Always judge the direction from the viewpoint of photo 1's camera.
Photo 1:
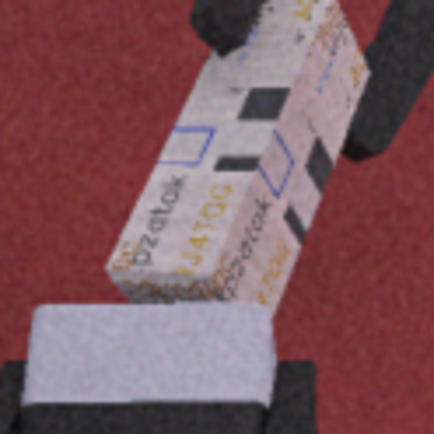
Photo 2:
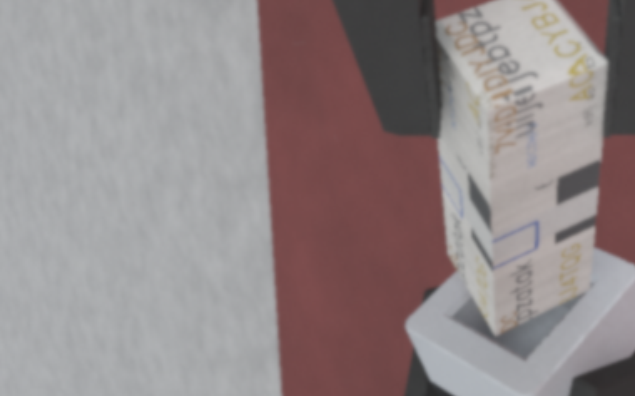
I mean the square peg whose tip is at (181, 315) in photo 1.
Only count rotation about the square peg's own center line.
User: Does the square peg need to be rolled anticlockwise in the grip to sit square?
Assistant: Yes
